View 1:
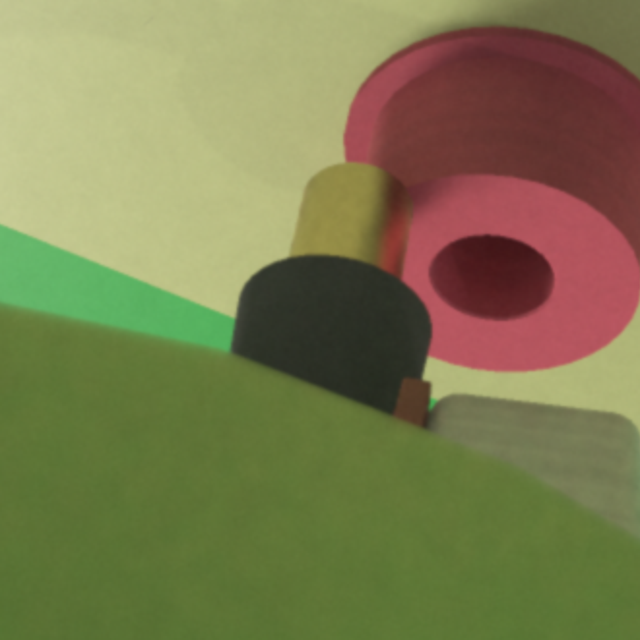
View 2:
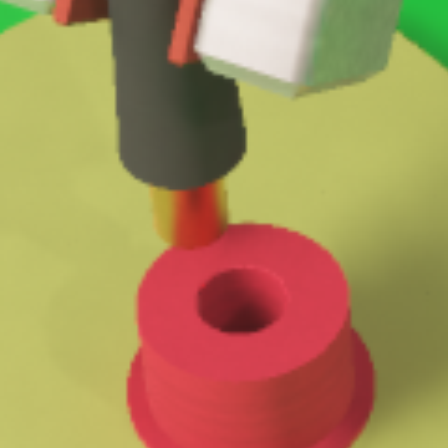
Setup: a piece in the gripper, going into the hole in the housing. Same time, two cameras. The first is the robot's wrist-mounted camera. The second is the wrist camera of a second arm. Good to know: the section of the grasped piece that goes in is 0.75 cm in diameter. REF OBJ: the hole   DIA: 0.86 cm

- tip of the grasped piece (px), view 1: x=358, y=200
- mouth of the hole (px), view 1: x=492, y=278
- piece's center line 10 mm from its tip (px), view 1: x=336, y=313
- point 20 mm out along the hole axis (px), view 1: x=462, y=523
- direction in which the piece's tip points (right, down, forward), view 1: [0.14, -0.66, 0.73]
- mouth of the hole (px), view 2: x=241, y=299
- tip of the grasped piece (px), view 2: x=191, y=223
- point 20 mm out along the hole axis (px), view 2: x=226, y=145
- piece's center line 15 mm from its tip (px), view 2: x=178, y=110
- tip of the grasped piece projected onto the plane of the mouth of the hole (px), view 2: x=191, y=224
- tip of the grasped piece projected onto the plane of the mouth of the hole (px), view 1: x=359, y=198

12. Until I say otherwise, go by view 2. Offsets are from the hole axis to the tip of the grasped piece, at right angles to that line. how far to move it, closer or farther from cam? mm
closer, 10.7 mm

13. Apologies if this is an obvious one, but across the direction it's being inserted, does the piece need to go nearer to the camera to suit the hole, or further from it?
nearer

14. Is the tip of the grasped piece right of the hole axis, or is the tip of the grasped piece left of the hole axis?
left

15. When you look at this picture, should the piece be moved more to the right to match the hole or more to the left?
right
